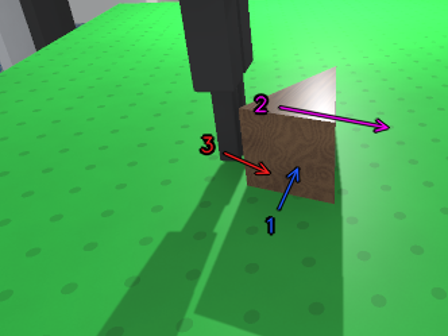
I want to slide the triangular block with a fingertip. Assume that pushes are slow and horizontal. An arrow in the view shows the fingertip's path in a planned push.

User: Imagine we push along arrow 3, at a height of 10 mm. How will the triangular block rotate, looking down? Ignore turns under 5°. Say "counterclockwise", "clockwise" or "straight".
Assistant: counterclockwise
